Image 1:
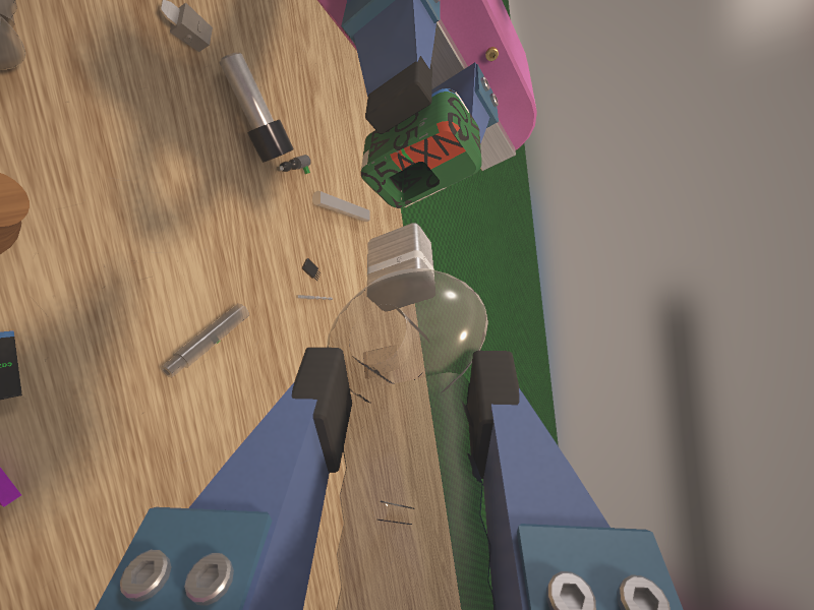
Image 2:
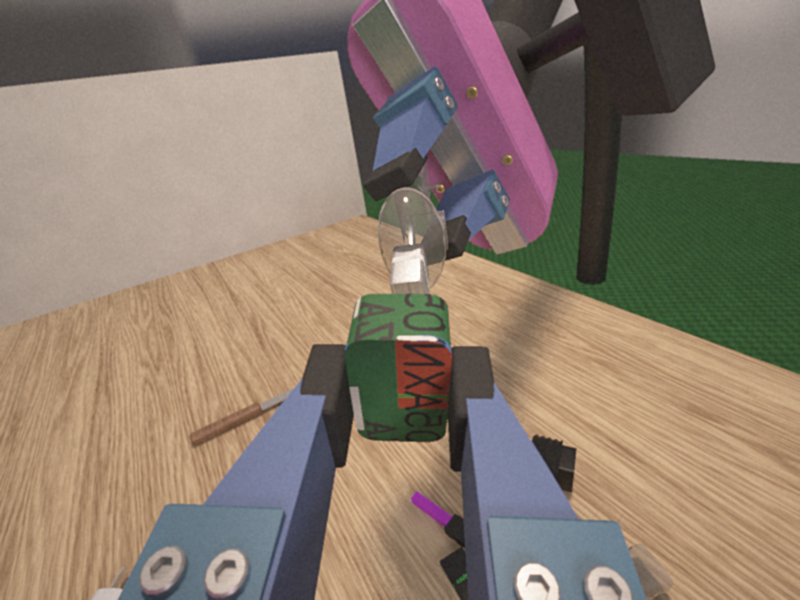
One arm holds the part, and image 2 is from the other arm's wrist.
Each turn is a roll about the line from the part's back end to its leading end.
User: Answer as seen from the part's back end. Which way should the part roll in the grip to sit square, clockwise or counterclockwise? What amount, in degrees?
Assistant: clockwise, 24 degrees
